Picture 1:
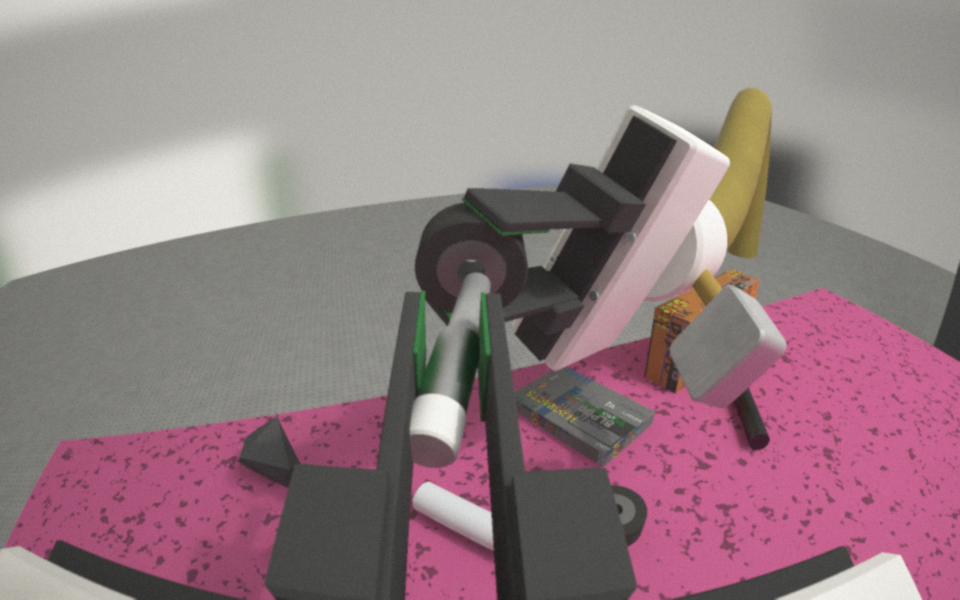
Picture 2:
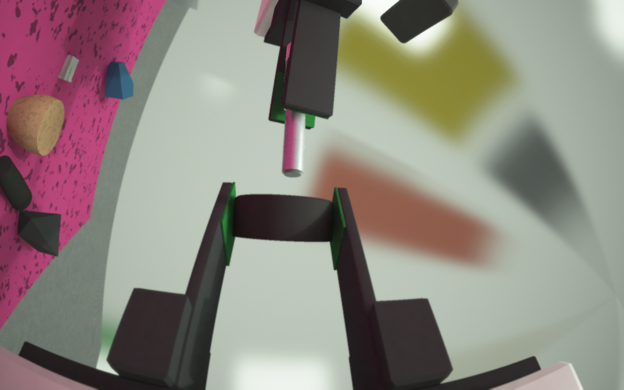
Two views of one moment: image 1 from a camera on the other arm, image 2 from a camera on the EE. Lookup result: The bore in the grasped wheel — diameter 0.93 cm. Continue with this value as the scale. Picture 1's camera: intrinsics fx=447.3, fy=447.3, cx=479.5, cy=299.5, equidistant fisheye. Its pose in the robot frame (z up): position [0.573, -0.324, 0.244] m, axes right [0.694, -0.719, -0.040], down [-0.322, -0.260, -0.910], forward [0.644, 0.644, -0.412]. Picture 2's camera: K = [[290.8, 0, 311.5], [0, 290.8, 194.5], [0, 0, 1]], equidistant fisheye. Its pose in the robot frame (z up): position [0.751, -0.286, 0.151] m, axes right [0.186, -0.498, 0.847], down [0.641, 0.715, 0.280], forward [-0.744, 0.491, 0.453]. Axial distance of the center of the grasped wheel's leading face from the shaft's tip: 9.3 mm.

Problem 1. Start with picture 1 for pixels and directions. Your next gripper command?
Tilt the grasped wheel's rear end 9° right, pivoting on its leading end. Shift the grasped wheel 3.0 mm right and 2.4 mm toward the camera. Then push it straight on.
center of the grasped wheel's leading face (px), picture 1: (471, 272)
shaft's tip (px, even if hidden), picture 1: (477, 283)
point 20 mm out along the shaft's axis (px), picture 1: (486, 254)
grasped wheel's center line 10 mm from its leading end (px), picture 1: (471, 257)
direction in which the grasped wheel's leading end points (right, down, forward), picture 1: [0.00, 0.57, -0.82]
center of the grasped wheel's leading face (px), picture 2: (284, 200)
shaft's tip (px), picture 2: (292, 174)
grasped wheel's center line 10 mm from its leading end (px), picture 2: (282, 226)
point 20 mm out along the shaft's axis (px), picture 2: (290, 227)
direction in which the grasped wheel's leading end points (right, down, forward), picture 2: [0.05, -0.99, 0.12]
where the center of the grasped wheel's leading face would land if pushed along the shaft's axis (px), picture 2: (285, 176)
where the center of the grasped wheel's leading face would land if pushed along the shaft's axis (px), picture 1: (466, 286)
